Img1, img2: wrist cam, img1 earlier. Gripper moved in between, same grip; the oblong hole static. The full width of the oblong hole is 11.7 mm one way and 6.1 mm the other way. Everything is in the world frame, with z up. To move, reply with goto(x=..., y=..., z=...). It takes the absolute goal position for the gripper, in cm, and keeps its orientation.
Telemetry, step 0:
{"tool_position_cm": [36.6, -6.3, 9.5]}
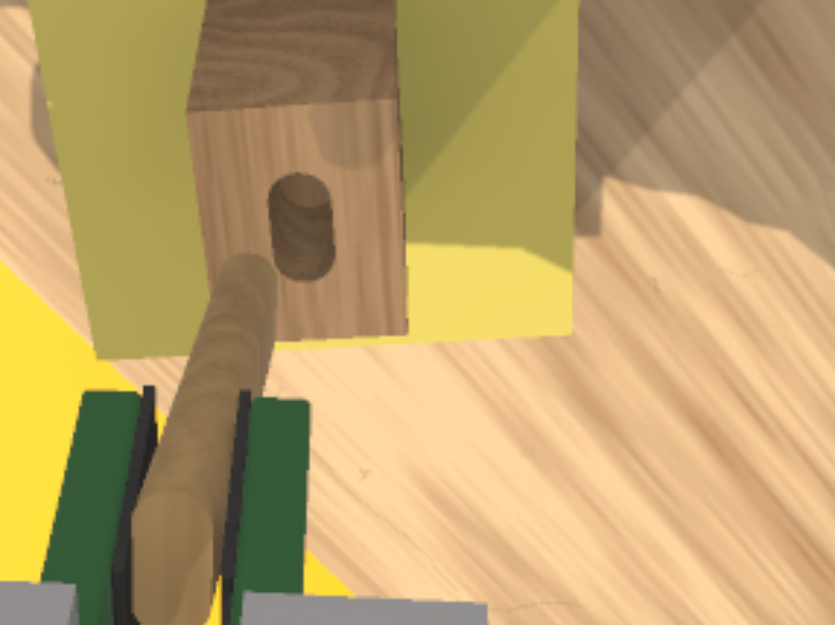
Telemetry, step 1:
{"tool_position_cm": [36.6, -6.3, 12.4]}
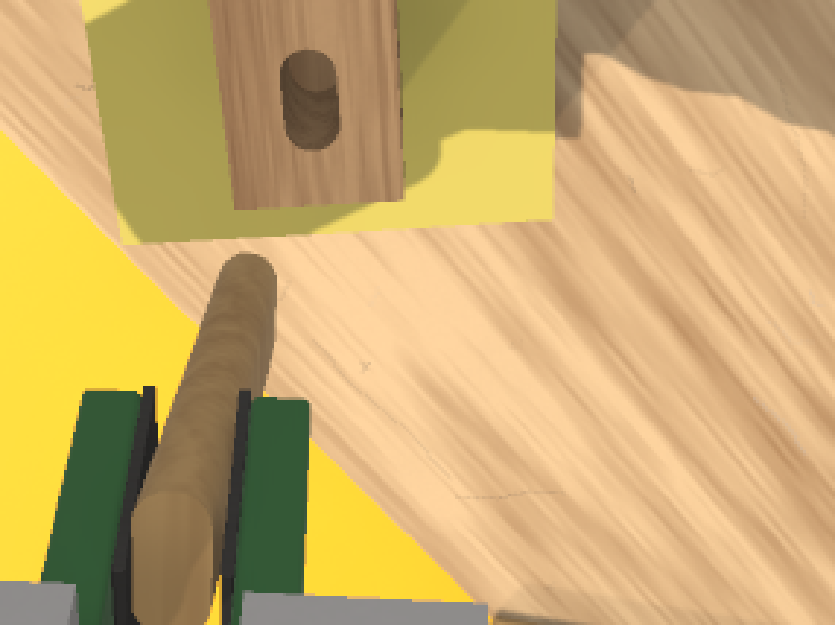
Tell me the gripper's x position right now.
36.6 cm
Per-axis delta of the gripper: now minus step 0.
[0.0, 0.0, 2.9]
